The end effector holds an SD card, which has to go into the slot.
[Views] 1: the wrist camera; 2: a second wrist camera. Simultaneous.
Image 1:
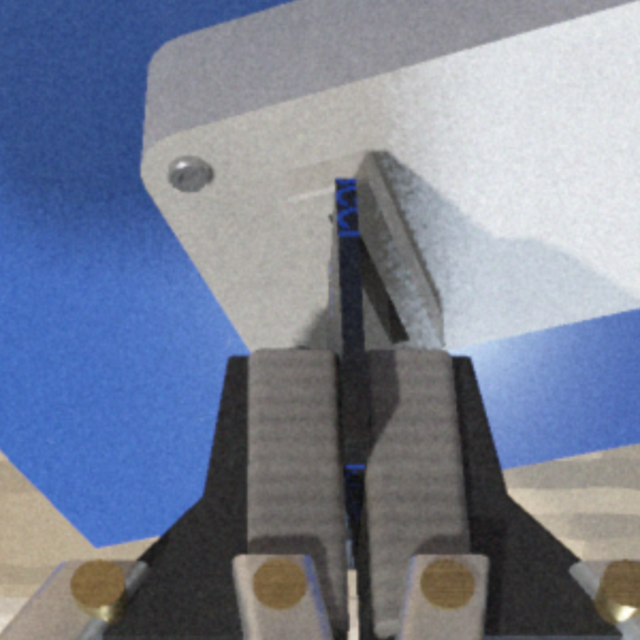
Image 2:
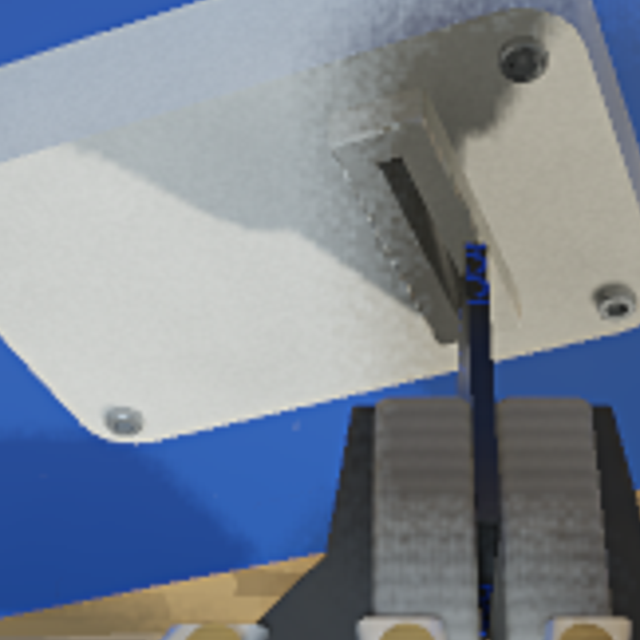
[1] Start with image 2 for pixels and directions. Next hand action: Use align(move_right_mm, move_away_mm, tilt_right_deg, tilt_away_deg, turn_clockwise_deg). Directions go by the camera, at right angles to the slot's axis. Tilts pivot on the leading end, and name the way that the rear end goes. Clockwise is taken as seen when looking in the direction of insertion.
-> align(-3.6, -8.4, 0, 0, -21)
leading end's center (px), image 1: [340, 255]
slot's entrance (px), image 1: [371, 281]
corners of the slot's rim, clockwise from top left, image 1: [327, 215], [348, 209], [410, 340], [391, 344]
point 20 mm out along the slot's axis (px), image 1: [379, 425]
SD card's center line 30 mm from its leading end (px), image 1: [350, 492]
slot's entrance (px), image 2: [432, 244]
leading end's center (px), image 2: [470, 323]
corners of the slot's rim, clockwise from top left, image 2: [377, 163], [401, 156], [481, 316], [459, 321]
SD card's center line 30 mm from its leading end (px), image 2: [480, 574]
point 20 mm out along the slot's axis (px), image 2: [435, 403]
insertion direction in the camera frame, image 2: [0.00, -0.82, 0.58]
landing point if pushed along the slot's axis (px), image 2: [469, 298]
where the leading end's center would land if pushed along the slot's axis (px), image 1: [339, 232]
